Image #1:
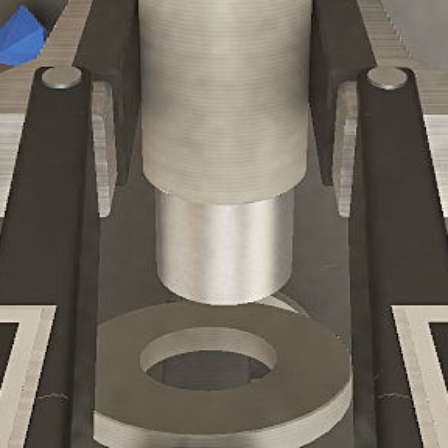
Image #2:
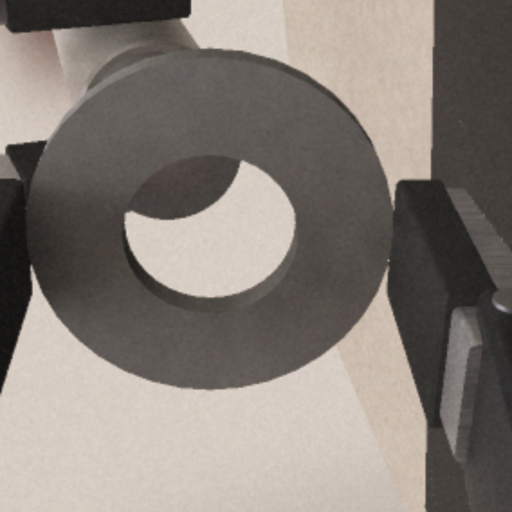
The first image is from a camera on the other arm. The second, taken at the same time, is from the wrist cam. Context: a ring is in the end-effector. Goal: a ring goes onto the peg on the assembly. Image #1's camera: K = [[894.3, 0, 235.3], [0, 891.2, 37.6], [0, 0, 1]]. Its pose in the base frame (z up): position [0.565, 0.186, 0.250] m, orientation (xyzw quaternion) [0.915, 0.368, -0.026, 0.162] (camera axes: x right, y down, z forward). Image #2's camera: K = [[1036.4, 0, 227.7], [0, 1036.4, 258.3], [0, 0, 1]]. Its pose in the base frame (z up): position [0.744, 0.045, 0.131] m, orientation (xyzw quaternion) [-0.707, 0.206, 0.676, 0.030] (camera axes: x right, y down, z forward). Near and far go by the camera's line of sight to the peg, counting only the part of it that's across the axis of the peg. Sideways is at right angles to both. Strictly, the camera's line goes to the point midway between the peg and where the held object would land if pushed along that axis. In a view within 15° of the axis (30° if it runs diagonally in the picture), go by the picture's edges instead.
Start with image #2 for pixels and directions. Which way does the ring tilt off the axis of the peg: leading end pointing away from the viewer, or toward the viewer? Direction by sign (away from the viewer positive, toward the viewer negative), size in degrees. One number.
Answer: +5
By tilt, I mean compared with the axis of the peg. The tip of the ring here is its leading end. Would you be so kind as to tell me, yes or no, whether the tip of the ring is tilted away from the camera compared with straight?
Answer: Yes
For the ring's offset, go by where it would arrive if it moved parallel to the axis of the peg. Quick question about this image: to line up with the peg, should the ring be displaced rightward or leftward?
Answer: It should be displaced leftward.
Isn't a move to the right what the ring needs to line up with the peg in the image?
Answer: No
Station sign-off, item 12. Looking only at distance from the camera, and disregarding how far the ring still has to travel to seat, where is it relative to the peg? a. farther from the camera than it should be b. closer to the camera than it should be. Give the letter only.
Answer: a
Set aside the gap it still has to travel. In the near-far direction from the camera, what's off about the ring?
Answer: It's too far from the camera.
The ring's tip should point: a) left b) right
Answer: a
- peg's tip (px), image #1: [224, 264]
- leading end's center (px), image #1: [208, 356]
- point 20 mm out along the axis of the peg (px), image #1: [224, 366]
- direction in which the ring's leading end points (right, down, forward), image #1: [0.00, -0.99, -0.11]
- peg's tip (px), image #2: [172, 154]
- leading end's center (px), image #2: [210, 222]
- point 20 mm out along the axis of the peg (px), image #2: [196, 207]
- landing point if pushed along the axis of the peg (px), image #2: [184, 169]
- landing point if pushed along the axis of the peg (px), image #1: [208, 258]
